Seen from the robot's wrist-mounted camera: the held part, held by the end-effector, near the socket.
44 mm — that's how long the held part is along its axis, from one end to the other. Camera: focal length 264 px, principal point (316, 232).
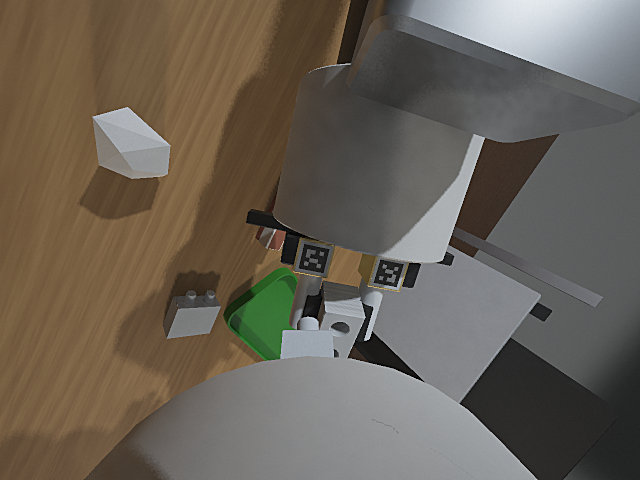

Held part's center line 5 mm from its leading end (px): (307, 345)
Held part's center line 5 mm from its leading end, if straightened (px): (307, 343)
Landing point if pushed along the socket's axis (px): (308, 321)
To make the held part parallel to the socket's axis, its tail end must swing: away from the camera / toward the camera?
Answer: Toward
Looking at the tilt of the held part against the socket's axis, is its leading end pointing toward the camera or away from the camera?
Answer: Toward
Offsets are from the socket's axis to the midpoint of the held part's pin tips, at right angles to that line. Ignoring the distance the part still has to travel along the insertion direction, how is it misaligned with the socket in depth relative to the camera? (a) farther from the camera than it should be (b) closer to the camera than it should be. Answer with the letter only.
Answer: b
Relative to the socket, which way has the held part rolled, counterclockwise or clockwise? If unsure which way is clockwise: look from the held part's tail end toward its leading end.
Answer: Counterclockwise
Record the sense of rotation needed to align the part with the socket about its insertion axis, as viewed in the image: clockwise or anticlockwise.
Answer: clockwise
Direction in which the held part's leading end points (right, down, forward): [-0.02, -0.62, 0.78]
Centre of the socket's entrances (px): (334, 342)
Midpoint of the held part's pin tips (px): (308, 334)
